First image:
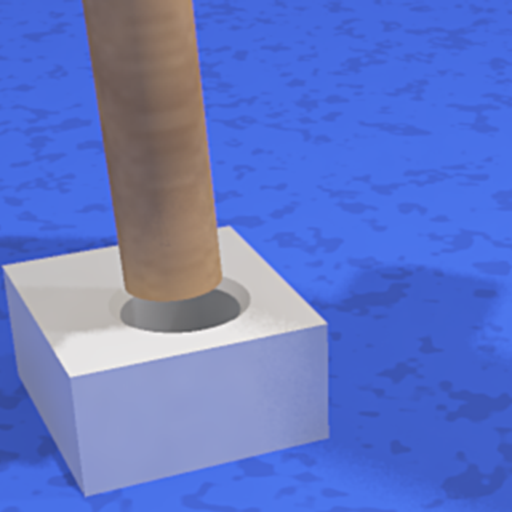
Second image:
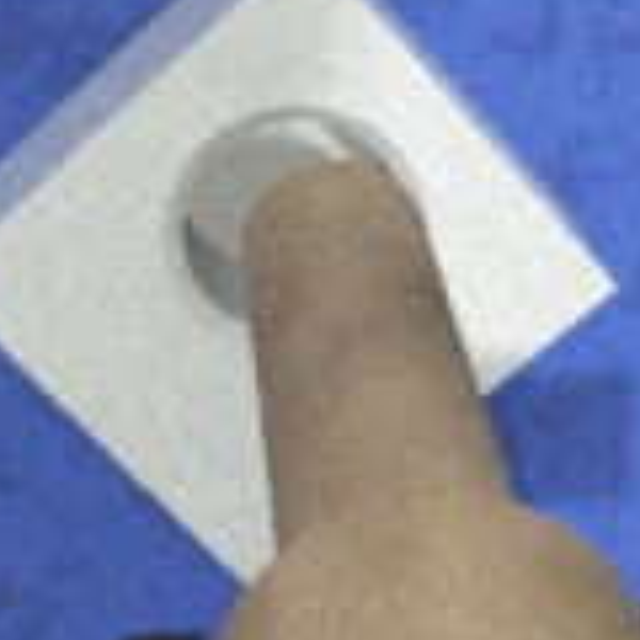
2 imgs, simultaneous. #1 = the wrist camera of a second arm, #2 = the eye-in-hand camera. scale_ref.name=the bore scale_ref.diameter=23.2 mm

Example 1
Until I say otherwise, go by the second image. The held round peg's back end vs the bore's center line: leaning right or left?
Left

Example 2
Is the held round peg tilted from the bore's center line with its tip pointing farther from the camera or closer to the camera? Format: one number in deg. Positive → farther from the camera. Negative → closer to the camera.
-3

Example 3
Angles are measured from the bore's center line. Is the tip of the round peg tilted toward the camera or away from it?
toward

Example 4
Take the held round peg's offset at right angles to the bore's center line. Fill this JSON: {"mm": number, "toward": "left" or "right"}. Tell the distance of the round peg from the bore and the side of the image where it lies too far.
{"mm": 3, "toward": "right"}

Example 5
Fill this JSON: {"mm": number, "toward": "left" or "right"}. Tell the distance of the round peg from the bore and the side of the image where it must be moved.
{"mm": 3, "toward": "left"}
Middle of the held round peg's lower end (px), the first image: (173, 281)
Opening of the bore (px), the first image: (179, 301)
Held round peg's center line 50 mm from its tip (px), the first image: (138, 7)
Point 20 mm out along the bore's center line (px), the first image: (172, 202)
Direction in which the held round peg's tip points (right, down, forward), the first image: [0.05, 0.86, 0.51]
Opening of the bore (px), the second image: (295, 236)
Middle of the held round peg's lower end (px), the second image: (334, 248)
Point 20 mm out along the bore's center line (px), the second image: (312, 305)
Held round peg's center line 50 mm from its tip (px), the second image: (388, 495)
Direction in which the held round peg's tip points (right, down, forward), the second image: [0.01, -0.49, 0.87]
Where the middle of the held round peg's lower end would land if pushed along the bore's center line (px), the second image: (328, 229)
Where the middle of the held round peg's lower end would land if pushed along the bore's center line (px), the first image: (175, 309)

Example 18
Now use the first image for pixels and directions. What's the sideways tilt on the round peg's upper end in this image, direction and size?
Left, 3°

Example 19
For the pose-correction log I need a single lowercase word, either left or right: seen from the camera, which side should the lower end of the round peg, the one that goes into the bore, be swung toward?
left
